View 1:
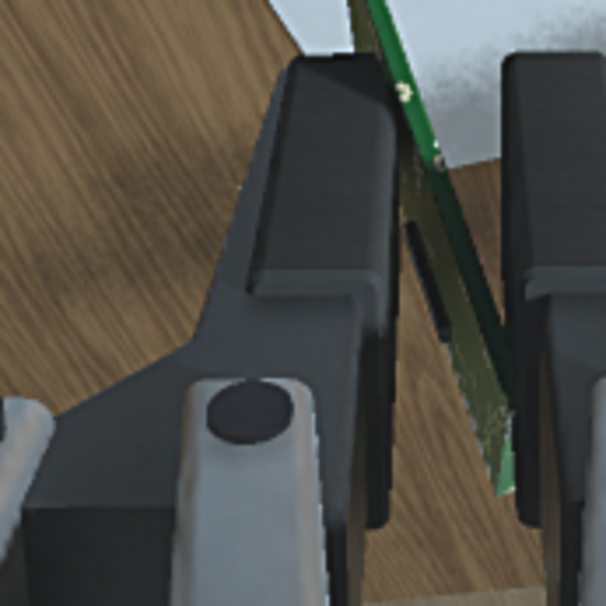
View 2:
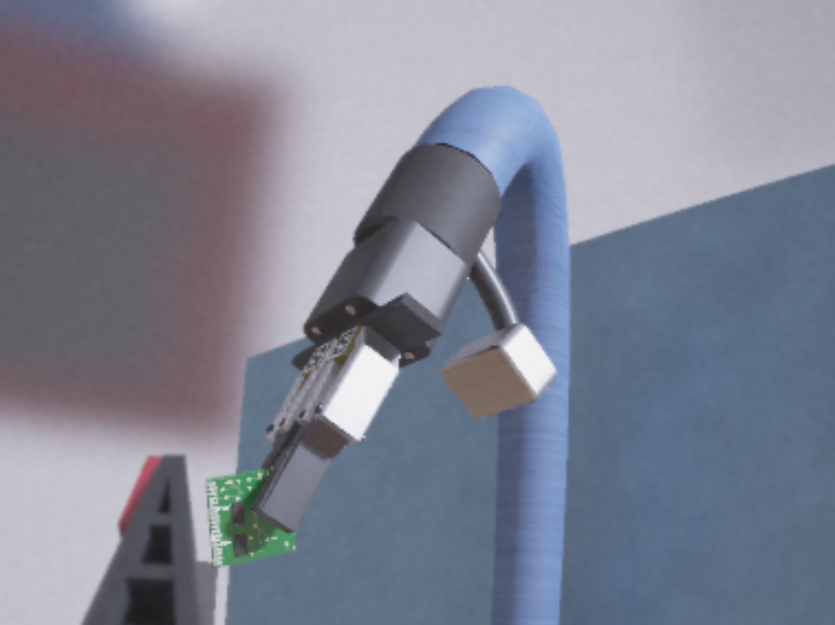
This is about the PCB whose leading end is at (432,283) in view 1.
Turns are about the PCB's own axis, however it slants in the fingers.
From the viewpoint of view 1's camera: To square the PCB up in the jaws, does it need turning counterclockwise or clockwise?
clockwise
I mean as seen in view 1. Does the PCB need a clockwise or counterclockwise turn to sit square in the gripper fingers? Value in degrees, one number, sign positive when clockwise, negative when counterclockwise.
19
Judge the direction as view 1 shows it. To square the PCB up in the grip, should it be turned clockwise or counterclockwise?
clockwise
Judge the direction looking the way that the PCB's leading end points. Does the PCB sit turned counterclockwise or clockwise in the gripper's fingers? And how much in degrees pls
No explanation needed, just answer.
19° counterclockwise
